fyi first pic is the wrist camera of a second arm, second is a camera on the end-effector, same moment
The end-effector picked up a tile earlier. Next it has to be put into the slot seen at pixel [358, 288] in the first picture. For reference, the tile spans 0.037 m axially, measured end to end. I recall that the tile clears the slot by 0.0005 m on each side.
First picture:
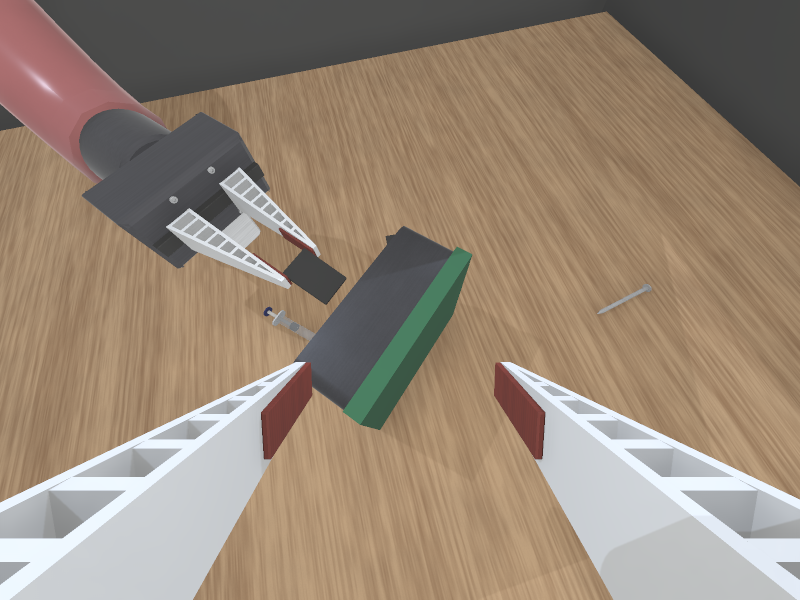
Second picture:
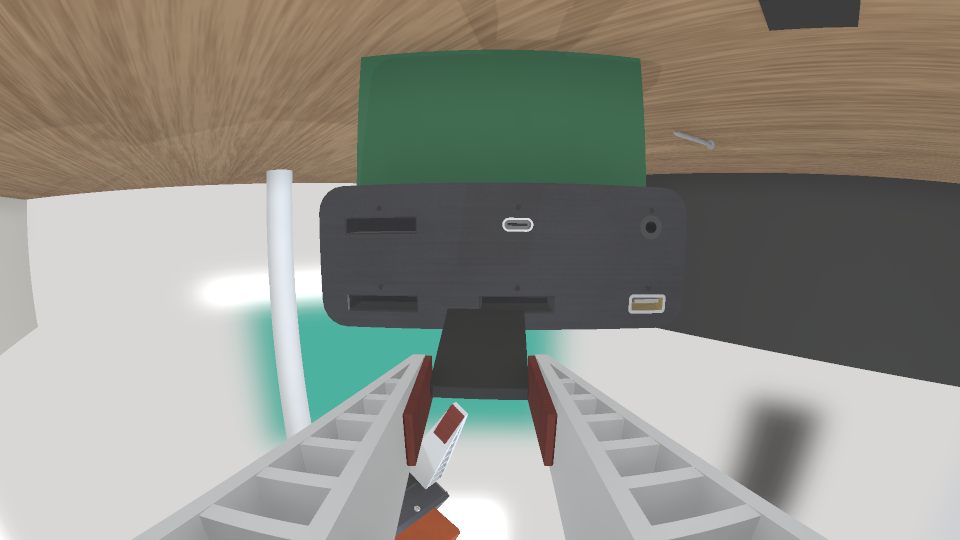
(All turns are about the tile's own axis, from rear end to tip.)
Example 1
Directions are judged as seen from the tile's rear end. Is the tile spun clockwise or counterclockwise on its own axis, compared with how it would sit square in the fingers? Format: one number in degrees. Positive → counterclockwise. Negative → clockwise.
1
